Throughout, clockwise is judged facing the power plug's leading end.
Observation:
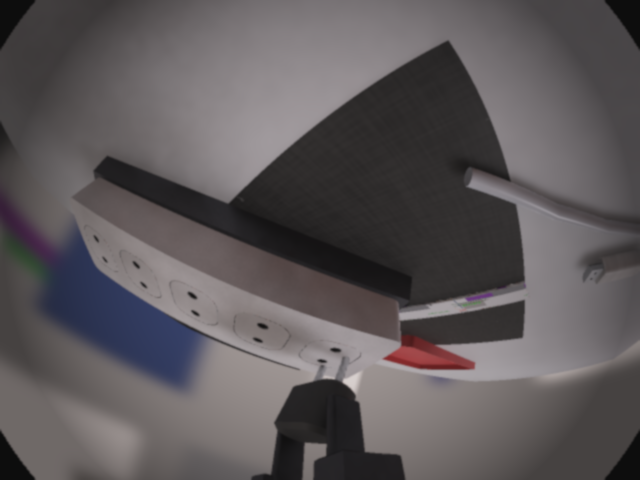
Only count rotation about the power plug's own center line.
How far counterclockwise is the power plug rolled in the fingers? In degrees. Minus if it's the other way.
10

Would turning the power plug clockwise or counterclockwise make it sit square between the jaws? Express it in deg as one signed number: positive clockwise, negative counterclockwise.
10
